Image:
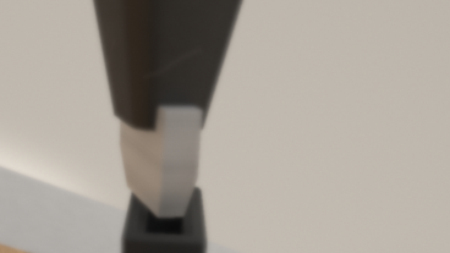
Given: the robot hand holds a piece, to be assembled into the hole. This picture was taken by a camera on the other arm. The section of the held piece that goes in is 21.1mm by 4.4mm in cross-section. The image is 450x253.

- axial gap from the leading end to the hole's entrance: 0.8 mm
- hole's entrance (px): (166, 208)

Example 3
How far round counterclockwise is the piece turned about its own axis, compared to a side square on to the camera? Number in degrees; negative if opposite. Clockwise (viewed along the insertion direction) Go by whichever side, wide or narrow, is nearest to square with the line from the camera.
17
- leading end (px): (153, 200)
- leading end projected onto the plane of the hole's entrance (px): (153, 206)
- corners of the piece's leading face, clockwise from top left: (126, 186), (149, 185), (183, 216), (158, 217)
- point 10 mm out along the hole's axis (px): (170, 131)
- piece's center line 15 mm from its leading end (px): (158, 82)

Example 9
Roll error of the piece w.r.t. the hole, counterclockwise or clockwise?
counterclockwise

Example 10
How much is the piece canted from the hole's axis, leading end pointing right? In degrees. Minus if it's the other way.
0
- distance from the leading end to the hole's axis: 1.9 mm
